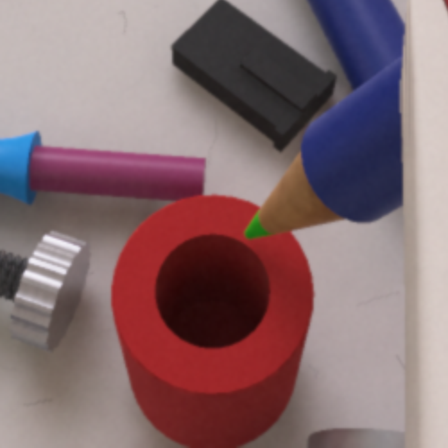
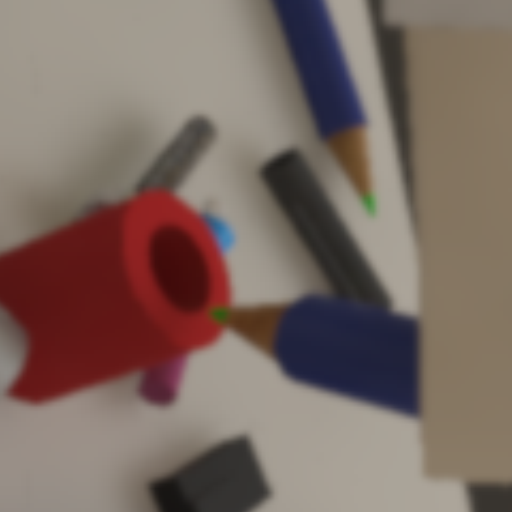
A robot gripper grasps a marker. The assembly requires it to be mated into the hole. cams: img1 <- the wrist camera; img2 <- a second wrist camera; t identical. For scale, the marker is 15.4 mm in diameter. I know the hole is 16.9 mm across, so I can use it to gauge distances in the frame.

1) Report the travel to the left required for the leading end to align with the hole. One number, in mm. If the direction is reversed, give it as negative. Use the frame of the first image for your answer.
+5
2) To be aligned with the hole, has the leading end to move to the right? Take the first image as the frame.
No
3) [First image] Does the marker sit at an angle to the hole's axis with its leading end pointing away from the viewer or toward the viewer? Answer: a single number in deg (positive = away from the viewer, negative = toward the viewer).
-4
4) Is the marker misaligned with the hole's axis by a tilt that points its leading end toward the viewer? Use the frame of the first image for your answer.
Yes
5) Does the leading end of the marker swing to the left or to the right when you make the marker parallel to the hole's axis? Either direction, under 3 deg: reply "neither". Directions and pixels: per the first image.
Right
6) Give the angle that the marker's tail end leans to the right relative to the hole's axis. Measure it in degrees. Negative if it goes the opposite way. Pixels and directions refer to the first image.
+30
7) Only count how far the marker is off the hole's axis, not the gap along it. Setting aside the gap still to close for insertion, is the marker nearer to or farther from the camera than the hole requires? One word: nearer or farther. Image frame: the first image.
farther
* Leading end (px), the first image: [248, 234]
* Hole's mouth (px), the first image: [212, 289]
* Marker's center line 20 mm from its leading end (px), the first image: [325, 183]
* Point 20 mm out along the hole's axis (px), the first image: [212, 241]
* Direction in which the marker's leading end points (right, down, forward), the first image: [-0.50, 0.52, 0.70]
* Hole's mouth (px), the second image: [180, 268]
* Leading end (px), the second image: [212, 312]
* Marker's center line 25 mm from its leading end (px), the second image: [306, 338]
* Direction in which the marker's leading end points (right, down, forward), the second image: [-0.74, -0.18, 0.65]
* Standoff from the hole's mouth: 2 mm
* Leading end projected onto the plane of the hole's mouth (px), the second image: [203, 316]
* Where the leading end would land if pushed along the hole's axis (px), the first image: [248, 239]
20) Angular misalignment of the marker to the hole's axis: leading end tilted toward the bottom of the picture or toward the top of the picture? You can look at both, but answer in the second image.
Up
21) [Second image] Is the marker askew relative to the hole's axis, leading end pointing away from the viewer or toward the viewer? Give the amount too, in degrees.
22 deg away
